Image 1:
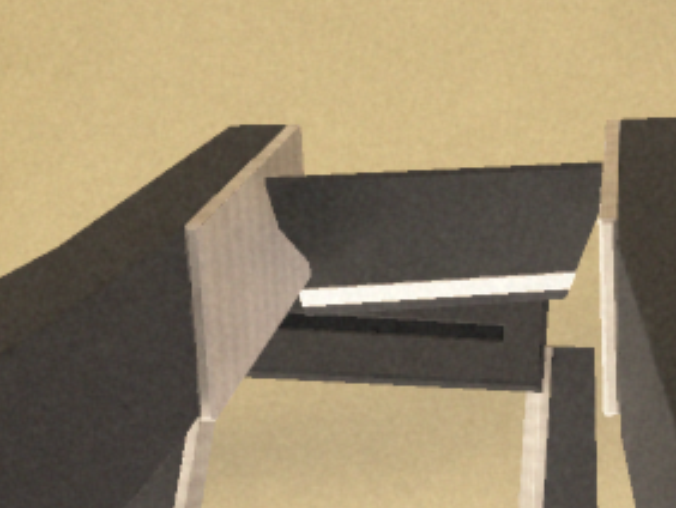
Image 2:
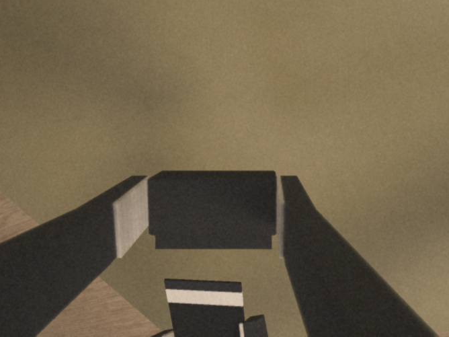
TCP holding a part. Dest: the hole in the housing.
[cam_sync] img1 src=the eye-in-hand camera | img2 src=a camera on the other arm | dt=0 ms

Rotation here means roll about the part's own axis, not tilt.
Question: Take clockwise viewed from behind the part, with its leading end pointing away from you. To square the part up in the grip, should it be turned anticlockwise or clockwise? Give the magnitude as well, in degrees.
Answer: 6° clockwise
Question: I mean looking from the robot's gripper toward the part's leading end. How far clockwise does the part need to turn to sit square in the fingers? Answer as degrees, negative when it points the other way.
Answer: +6
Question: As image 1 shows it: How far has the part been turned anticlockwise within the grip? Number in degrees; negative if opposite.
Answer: +6
